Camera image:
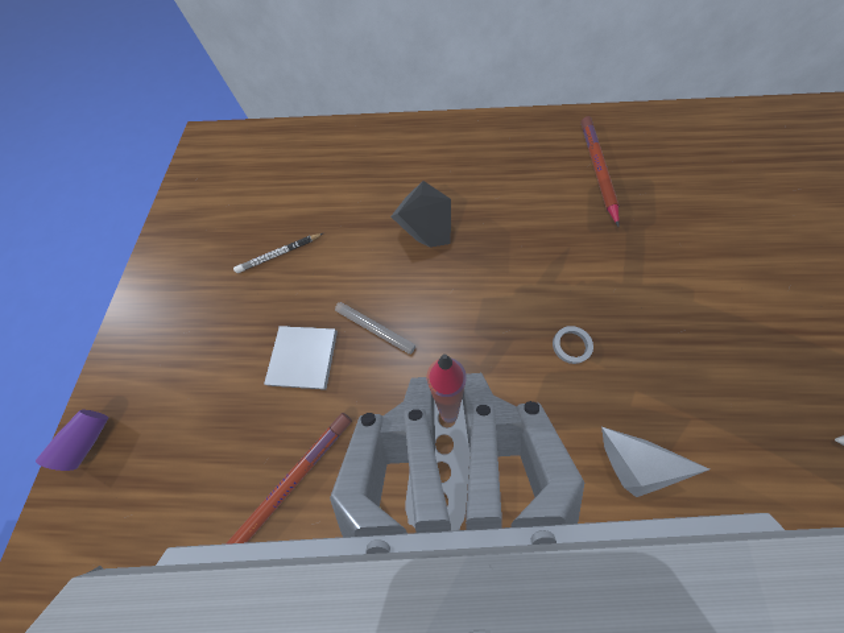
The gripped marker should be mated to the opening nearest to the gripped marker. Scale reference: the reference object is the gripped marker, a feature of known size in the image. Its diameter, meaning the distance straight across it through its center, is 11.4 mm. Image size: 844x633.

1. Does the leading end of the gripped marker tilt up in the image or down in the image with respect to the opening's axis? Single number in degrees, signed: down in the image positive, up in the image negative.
0.0

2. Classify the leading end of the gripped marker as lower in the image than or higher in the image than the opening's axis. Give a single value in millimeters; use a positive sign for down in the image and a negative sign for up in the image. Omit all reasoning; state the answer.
0.2

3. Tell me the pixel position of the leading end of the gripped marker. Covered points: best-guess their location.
(449, 414)

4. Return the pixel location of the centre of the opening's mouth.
(447, 418)

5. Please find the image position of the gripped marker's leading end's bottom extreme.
(449, 421)

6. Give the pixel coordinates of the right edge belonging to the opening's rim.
(456, 418)

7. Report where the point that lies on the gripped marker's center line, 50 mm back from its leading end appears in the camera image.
(448, 405)

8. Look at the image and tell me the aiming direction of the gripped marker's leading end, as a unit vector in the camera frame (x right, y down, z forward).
[0.06, 0.38, 0.92]

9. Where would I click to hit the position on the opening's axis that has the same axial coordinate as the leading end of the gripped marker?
(446, 413)

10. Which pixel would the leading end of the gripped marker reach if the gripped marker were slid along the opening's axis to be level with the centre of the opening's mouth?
(449, 418)
